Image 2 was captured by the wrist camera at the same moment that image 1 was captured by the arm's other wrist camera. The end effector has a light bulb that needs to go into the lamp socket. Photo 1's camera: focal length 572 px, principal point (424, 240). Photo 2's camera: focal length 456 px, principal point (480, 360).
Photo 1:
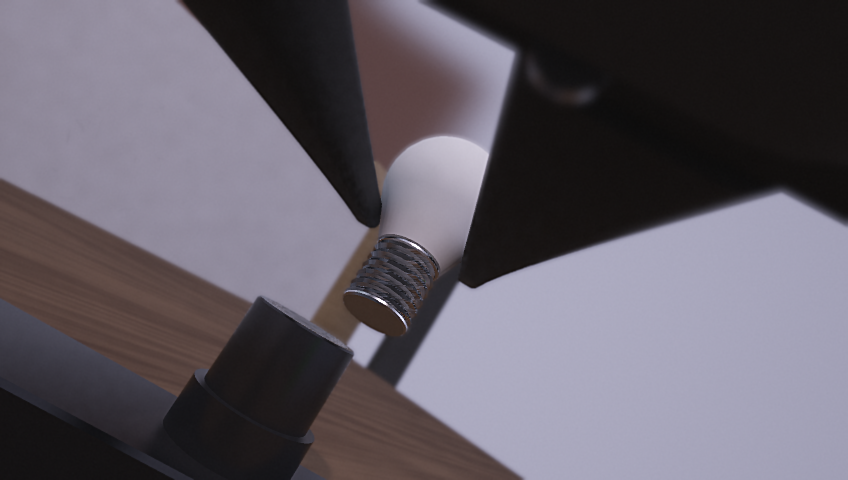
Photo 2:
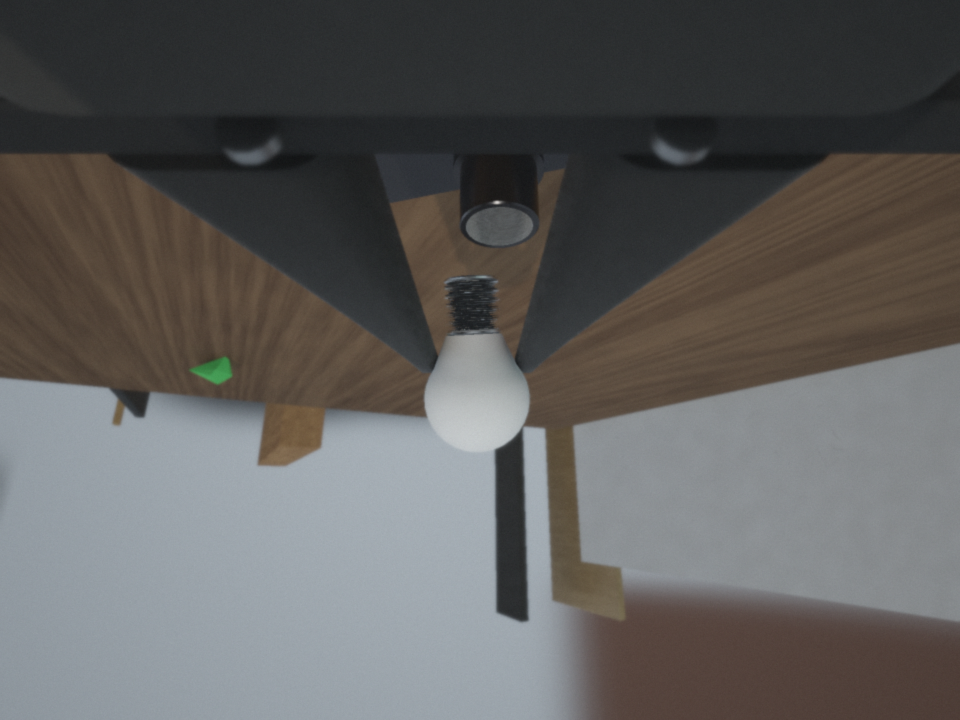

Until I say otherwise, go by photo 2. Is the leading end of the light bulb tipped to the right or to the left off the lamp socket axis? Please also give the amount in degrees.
left, 3 degrees
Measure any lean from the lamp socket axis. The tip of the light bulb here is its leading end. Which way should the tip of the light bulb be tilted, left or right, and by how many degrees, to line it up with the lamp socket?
Right, 3 degrees
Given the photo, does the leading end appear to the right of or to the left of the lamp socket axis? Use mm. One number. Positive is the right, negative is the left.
-8.3
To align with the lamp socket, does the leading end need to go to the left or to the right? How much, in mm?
right, 8.3 mm
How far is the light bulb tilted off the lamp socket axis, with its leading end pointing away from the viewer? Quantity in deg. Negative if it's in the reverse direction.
-21
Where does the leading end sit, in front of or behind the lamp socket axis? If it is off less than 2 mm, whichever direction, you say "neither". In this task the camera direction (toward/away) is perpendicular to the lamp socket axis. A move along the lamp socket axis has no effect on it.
behind
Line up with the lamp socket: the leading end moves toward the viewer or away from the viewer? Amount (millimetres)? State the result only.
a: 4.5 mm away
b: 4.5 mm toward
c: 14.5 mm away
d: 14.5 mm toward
d
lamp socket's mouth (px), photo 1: (308, 323)
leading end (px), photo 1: (372, 316)
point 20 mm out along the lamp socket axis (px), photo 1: (362, 238)
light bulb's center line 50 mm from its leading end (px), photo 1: (465, 164)
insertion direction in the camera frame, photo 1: [-0.52, 0.84, -0.16]
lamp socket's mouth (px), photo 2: (499, 227)
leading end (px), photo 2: (470, 278)
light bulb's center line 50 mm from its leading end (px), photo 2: (479, 441)
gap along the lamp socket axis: 7.9 mm
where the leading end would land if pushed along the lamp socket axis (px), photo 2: (470, 255)
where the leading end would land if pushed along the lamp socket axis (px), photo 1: (353, 347)
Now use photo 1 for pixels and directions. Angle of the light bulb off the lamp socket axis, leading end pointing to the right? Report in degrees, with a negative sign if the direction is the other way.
-1
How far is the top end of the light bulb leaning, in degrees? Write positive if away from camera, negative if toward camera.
+21°
